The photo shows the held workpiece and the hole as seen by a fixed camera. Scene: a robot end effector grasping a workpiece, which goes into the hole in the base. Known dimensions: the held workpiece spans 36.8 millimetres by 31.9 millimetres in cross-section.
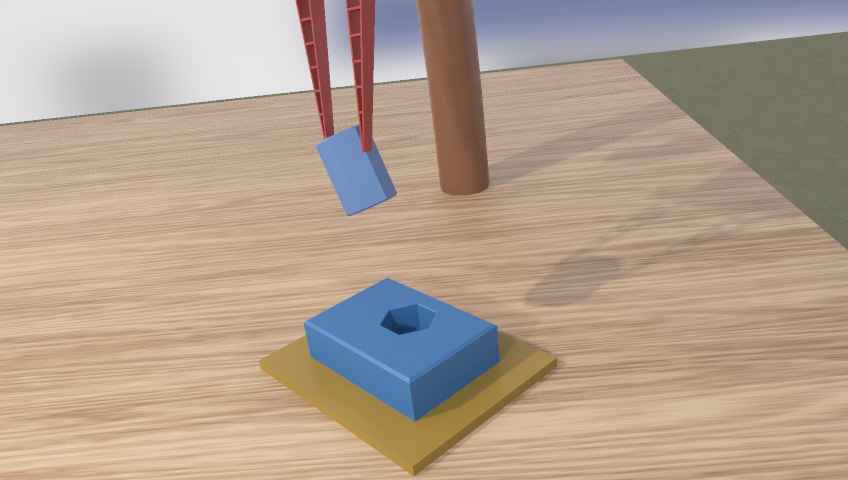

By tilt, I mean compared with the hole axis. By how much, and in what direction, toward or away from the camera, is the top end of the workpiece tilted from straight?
20° away from the camera

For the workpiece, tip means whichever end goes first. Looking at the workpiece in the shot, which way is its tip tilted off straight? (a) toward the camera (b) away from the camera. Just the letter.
a

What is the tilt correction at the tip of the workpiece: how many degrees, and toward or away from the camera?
20° away from the camera

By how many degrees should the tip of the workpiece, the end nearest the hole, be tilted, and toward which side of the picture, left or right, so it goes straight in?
16° to the left

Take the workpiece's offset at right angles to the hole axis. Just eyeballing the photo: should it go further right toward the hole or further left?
It should go further right.

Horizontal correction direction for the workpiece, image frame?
right

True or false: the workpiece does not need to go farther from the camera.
True

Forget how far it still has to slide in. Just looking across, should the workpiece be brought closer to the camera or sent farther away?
closer
